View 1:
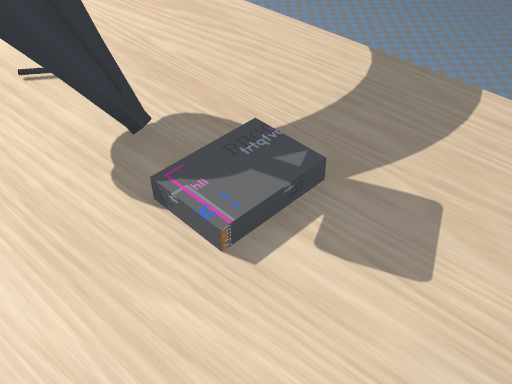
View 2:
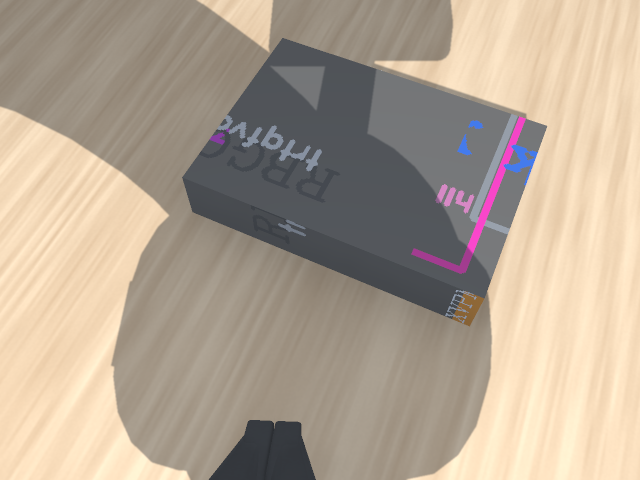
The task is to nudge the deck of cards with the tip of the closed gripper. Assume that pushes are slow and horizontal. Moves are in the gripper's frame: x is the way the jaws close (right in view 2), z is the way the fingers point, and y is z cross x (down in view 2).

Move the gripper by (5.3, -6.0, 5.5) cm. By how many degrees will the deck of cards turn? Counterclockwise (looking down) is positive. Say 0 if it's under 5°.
47
